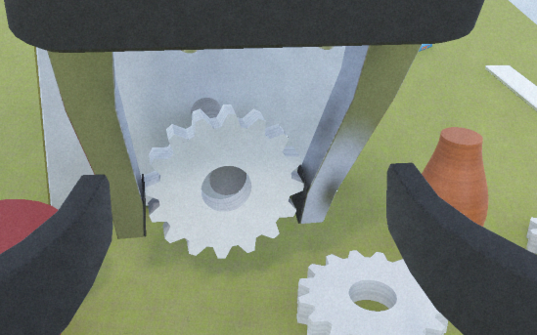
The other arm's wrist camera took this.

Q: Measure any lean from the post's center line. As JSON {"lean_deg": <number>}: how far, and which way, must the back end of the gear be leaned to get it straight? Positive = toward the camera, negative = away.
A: {"lean_deg": -3}
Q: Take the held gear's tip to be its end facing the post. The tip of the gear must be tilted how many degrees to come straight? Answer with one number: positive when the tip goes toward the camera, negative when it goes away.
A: +3°
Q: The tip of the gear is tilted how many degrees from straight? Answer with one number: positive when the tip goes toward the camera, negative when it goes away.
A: -3°
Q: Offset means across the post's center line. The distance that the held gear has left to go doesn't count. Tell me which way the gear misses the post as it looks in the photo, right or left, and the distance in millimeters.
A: Left, 2 millimeters
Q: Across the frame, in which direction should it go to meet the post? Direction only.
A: right
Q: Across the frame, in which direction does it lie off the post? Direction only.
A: left
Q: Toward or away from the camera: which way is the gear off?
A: Toward the camera
